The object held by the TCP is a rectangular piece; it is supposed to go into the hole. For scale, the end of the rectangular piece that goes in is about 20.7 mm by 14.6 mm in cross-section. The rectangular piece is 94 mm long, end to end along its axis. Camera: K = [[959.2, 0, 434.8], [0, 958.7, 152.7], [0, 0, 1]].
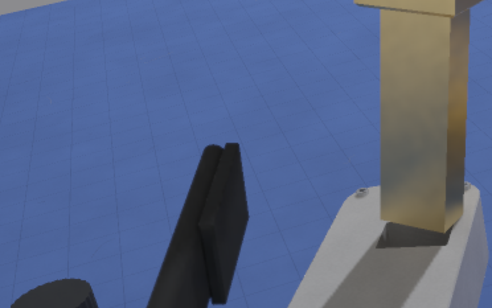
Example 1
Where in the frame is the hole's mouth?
[415, 233]

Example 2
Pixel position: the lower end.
[422, 216]

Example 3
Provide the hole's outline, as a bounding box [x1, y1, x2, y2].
[375, 219, 455, 248]

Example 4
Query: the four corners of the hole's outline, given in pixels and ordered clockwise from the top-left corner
[386, 222], [455, 219], [447, 245], [375, 248]

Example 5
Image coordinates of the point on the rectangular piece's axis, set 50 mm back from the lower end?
[424, 55]

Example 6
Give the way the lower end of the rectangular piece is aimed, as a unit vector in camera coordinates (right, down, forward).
[-0.02, 0.93, 0.37]

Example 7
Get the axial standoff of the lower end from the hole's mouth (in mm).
2 mm

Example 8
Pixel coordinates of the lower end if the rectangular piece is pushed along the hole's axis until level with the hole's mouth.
[423, 223]

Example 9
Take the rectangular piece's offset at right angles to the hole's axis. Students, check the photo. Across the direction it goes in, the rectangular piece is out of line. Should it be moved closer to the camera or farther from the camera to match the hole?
Closer

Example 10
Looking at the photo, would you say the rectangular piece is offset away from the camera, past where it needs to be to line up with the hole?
Yes

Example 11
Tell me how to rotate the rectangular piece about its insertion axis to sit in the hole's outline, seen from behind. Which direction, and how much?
Counterclockwise, 13 degrees

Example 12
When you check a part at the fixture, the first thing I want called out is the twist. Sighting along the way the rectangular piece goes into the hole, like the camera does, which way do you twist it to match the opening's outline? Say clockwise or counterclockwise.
counterclockwise

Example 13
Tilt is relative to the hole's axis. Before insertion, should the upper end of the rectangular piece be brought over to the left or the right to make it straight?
left

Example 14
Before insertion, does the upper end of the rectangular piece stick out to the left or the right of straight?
right

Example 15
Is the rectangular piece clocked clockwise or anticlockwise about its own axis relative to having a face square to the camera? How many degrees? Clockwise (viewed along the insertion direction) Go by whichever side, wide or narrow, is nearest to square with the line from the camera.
Clockwise, 24 degrees
